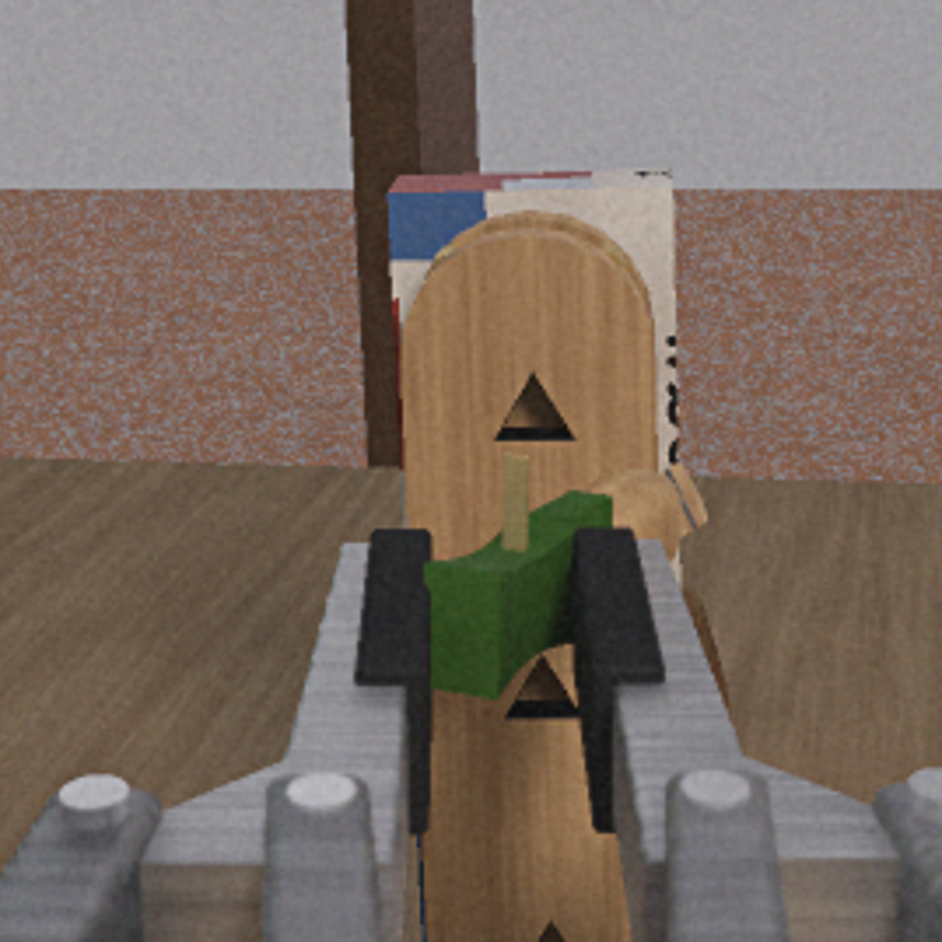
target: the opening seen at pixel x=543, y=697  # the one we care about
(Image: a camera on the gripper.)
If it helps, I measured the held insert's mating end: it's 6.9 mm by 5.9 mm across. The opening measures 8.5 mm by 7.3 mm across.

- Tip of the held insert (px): (688, 492)
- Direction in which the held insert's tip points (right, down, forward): [0.45, -0.08, 0.89]
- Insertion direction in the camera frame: [0.09, -0.19, 0.98]
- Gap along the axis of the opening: 3.7 mm
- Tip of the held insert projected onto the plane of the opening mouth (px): (687, 481)
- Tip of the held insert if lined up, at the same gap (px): (541, 711)
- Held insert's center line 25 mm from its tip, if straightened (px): (694, 578)
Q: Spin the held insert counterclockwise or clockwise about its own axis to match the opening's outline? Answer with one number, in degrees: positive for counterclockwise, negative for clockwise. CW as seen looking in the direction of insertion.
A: 2
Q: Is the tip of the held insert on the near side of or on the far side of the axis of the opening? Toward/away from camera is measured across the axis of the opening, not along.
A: Near side
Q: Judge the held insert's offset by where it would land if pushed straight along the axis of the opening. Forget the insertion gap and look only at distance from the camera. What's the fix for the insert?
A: Move it away from the camera.
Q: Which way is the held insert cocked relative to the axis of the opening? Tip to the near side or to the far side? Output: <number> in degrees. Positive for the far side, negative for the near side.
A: 5
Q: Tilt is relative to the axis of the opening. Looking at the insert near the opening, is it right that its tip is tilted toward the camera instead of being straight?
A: No
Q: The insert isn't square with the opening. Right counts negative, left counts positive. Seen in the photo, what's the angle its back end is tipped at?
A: 21°
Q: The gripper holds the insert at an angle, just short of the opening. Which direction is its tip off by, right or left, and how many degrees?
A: Right, 21 degrees
